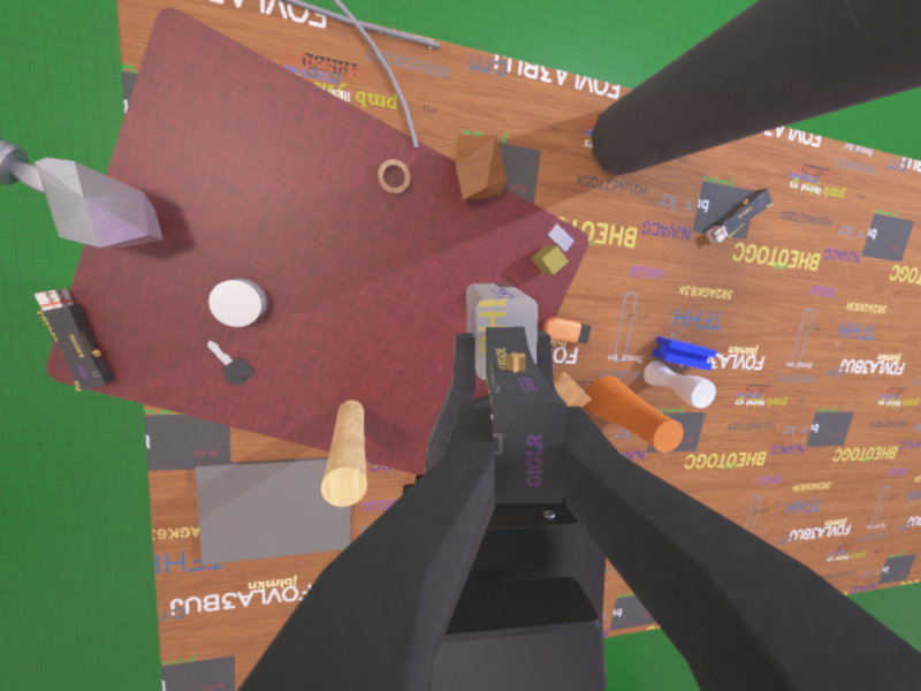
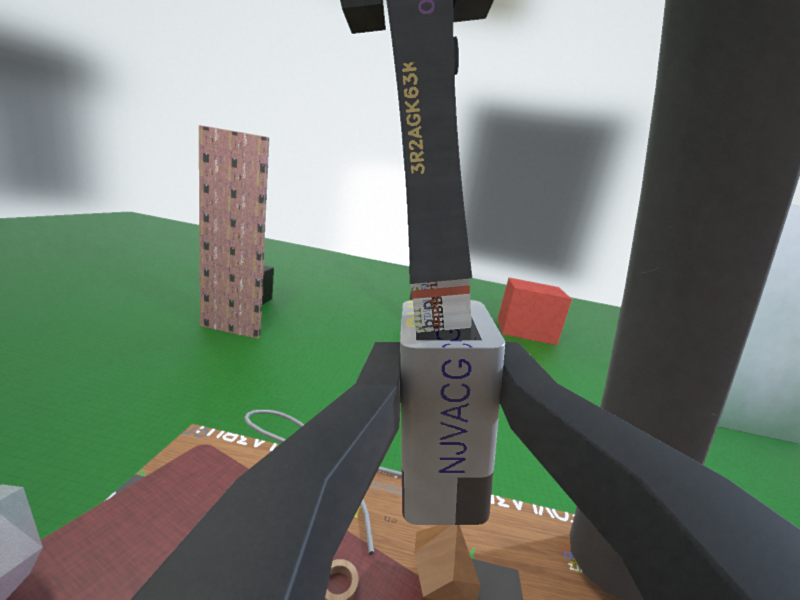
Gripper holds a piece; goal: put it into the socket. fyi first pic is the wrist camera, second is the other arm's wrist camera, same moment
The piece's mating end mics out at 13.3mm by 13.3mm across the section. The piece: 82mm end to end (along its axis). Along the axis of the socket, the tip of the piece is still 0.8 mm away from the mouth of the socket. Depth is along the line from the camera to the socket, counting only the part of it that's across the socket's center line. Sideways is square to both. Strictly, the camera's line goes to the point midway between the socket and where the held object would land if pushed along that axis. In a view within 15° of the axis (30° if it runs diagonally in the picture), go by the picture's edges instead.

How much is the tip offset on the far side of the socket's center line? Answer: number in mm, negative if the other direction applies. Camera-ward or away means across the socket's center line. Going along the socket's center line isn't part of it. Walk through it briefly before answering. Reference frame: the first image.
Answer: The first image: tip at [502, 346], socket at [504, 352]
The second image: tip at [441, 320], socket at [446, 327]
Let g be the gap along the axis, d the offset away from the first image's camera, and s the offset to the right in the first image
s ≈ 0.5 mm
In the first image it looks -2.5 mm out along the axis: 0.32 g + 0.95 d = -2.5
In the second image it looks 1.8 mm out along the axis: 0.92 g - 0.32 d + 0.23 s = 1.8
Solving: g = 0.8 mm, d = -2.9 mm
Answer: -2.9

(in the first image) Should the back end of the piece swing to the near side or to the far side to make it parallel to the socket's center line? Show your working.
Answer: Tip at [502, 346]
50 mm back along its center line: [513, 393]
If it were straight, that would be at [531, 394]
The difference has a component of 9.6 px to the near side
At about 3.4 px/mm, that's 9.6 / 3.4 = 2.8 mm
Its back end leans asin(2.8 / 50) = 3° that way, so its tip points to the far side
Answer: Far side
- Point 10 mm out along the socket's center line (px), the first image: [509, 359]
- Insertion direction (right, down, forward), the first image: [-0.09, -0.24, 0.97]
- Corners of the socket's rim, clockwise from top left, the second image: [415, 316], [471, 316], [482, 340], [416, 340]
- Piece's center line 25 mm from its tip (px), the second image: [434, 222]
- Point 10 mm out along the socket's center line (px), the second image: [447, 289]
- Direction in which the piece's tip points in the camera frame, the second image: [0.10, 0.95, 0.30]
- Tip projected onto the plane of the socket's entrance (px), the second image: [441, 323]
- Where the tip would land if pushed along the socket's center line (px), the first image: [502, 345]
